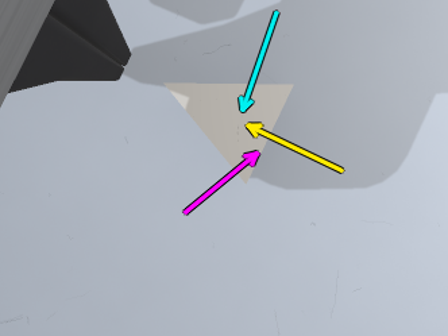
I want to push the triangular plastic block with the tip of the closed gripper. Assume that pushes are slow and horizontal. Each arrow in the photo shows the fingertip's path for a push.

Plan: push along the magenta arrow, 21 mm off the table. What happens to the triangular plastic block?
It slides, and turns counterclockwise by about 35° (seen from above).
